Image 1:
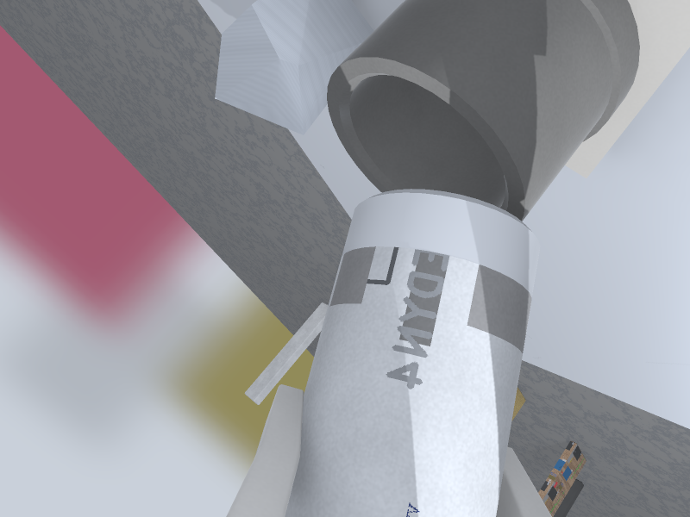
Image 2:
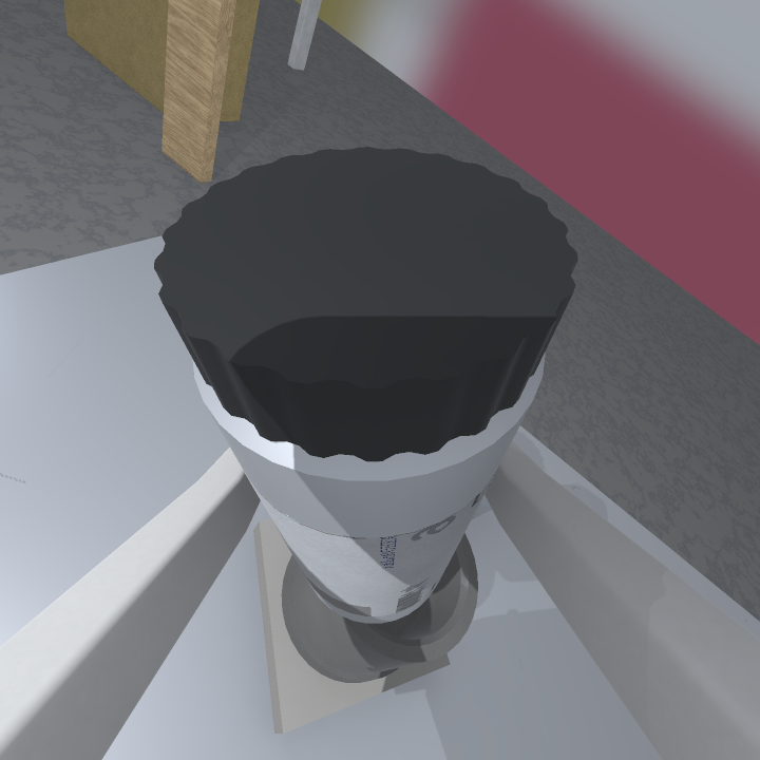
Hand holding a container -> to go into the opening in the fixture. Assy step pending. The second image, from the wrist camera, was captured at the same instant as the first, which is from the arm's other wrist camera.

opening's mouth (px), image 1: (418, 158)
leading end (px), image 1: (444, 228)
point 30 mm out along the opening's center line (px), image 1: (345, 241)
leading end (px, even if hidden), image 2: (374, 541)
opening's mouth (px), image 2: (406, 559)
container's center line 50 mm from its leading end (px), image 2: (372, 476)
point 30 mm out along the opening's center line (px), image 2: (451, 531)
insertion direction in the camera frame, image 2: [-0.42, 0.60, 0.68]
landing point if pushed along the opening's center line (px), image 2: (363, 550)
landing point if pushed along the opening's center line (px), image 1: (464, 203)
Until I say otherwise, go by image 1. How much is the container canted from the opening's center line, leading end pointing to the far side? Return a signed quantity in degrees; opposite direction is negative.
0
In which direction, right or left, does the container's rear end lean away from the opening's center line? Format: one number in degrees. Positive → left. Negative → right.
-25
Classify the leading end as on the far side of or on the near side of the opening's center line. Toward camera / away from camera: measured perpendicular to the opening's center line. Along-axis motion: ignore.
far side
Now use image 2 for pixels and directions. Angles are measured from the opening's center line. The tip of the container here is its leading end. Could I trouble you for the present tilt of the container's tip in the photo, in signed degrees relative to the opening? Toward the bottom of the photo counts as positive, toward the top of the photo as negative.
+12°
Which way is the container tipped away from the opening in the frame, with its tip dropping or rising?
dropping
